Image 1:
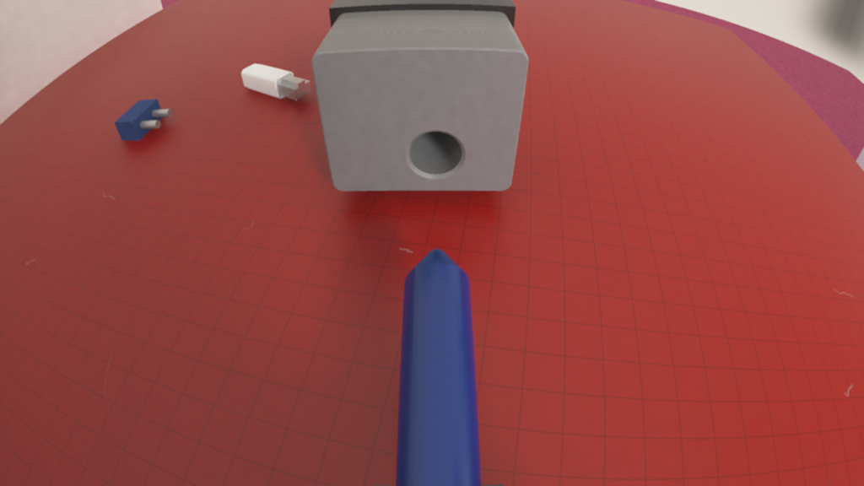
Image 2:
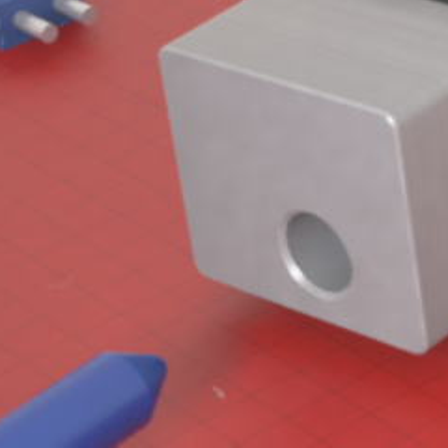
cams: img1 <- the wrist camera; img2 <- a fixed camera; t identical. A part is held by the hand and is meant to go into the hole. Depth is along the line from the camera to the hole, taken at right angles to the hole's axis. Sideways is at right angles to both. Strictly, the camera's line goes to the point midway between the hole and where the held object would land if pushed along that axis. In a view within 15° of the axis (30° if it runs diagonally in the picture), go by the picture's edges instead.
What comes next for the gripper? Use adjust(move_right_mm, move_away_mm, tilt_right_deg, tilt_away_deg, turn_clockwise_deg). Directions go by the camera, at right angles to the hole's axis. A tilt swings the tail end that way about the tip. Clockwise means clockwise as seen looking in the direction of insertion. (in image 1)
adjust(0.0, -0.6, 0, 0, 0)
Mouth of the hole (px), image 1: (435, 155)
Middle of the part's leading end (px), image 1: (436, 254)
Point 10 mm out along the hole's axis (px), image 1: (435, 173)
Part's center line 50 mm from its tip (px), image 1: (438, 444)
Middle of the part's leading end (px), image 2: (159, 365)
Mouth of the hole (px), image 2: (314, 255)
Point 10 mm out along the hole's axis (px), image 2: (280, 278)
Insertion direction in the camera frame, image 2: [0.62, -0.38, 0.69]
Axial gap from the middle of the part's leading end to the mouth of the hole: 44 mm
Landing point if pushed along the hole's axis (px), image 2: (315, 258)
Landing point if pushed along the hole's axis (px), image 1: (435, 157)
